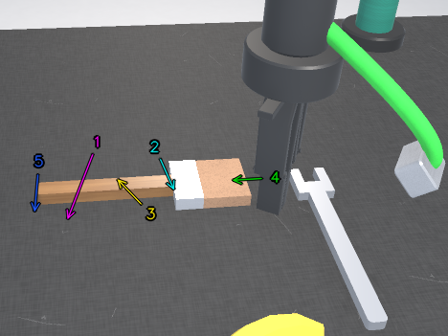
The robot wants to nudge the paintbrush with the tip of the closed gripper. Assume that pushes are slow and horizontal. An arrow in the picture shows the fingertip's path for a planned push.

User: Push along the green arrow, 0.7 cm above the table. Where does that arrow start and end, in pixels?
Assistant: From [261, 178] to [233, 180]

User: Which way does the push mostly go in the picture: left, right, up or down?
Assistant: left

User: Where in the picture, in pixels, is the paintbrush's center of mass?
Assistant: [170, 185]

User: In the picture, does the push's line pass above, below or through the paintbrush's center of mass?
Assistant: Through it

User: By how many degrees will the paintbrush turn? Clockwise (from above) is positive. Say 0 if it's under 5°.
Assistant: 0
